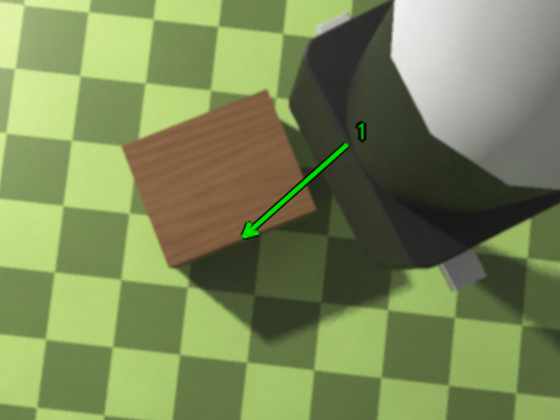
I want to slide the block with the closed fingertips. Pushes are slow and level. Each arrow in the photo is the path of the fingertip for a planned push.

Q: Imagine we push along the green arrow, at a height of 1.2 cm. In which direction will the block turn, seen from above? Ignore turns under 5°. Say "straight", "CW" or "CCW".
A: CW
